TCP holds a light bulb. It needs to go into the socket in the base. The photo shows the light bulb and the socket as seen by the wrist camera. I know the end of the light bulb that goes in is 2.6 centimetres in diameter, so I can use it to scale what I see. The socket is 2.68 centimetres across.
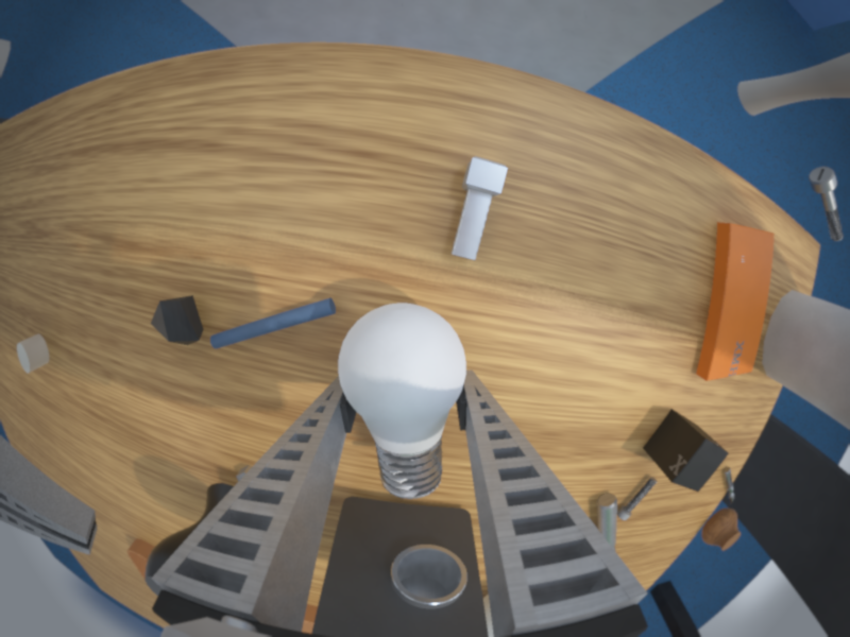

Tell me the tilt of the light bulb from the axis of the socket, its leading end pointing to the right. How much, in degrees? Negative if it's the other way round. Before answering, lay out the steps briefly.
Leading end at [411, 477]
50 mm back along its center line: [402, 375]
If it were straight, that would be at [430, 372]
The difference has a component of 25.0 px to the left
At about 2.89 px/mm, that's 25.0 / 2.89 = 8.7 mm
Its tail end leans asin(8.7 / 50) = 10° that way, so its leading end points to the right
Final answer: 10
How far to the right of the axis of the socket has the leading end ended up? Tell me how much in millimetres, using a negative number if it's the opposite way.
-16.4
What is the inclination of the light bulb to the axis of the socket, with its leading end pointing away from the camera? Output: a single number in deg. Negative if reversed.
6
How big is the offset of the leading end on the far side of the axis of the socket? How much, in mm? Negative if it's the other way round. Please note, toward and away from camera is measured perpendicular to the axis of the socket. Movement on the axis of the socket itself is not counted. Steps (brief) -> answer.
Leading end at [411, 477], socket at [429, 572]
Gap along the axis ≈ 30.0 mm
Pushed straight in, it lands at [403, 521]
Its miss has a component of 44.2 px further from the camera
Scale that way ≈ 1.71 px/mm
Offset = 44.2 / 1.71 = 25.8 mm
Final answer: 25.8
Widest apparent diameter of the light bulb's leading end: 56 px
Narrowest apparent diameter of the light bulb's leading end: 39 px
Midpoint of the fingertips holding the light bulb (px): [406, 386]
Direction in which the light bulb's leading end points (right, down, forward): [0.04, 0.94, 0.34]
